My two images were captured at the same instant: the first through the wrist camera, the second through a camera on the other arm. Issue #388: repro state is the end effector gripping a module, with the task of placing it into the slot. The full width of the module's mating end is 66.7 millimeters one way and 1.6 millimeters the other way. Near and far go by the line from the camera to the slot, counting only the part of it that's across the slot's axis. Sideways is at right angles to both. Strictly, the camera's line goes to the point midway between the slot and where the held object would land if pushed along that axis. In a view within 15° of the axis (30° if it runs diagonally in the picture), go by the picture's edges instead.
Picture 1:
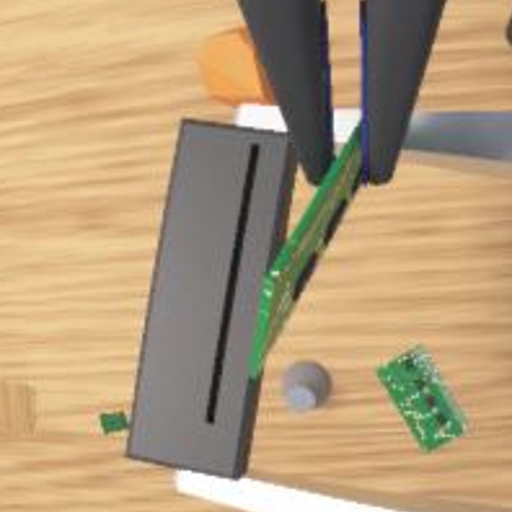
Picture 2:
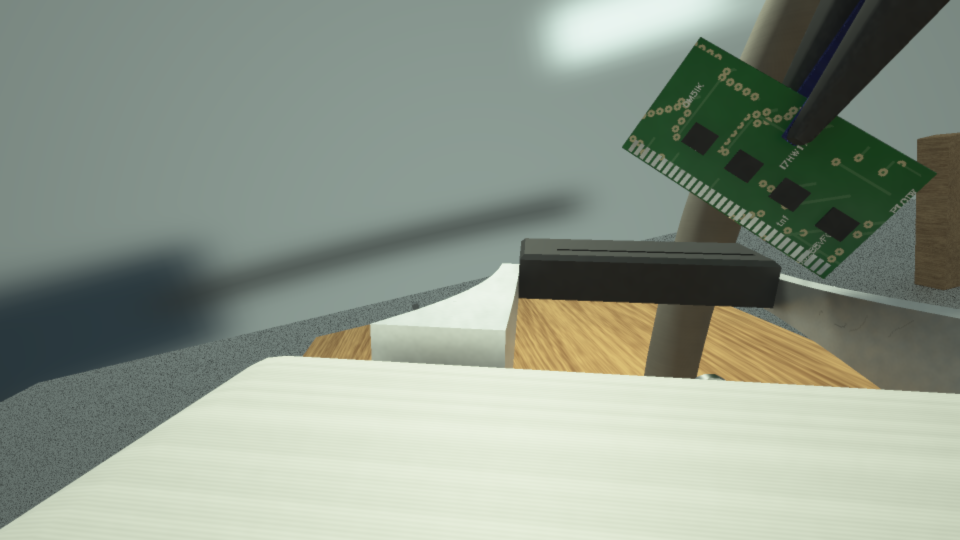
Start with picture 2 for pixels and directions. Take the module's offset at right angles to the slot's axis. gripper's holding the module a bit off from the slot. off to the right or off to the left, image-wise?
to the right
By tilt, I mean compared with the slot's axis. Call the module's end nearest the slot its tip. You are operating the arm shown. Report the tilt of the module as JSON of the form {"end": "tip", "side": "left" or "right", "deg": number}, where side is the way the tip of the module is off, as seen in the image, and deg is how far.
{"end": "tip", "side": "left", "deg": 31}
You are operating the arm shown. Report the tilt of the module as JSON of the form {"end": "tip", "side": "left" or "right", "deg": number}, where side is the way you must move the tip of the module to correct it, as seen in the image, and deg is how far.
{"end": "tip", "side": "right", "deg": 31}
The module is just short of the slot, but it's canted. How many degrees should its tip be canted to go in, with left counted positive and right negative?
-31°
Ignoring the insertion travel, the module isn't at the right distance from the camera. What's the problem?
It's too close to the camera.
